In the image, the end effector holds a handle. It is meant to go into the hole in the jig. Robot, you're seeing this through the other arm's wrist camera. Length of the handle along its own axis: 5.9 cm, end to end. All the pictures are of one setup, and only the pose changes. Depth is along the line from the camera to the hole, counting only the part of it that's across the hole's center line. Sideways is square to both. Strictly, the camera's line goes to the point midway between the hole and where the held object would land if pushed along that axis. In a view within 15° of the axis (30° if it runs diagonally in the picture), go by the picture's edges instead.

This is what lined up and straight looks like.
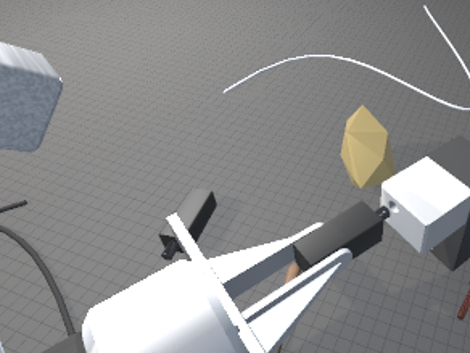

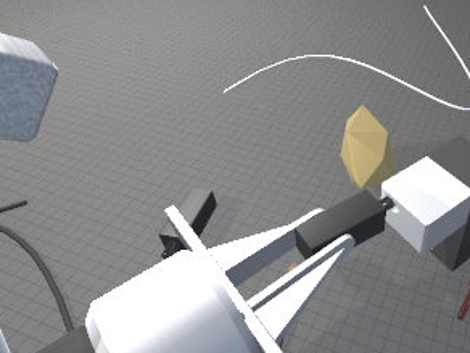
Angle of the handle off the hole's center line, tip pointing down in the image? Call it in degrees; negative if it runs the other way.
3

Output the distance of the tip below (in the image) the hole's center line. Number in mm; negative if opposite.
-4

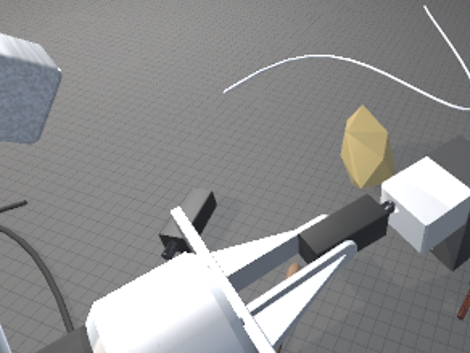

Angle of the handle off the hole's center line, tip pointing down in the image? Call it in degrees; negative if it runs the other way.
2

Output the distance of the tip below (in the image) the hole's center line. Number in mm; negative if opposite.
-1

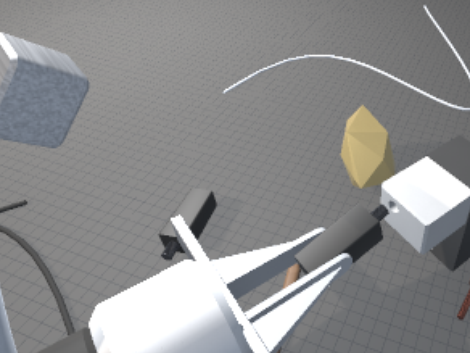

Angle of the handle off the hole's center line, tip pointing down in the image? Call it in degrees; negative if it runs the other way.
-7

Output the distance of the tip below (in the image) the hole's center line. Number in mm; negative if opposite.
-1
